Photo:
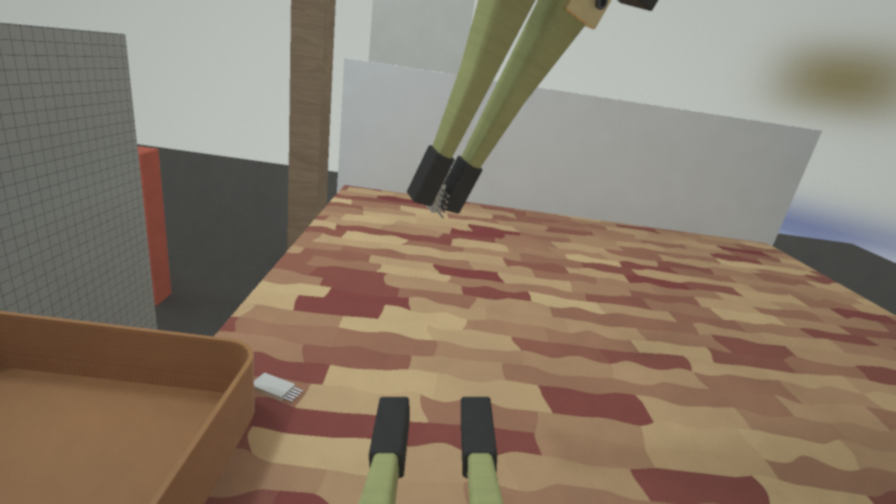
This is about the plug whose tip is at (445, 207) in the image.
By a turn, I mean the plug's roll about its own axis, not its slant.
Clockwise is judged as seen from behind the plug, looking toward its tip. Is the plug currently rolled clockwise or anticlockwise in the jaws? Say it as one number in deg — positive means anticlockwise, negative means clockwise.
-15.0
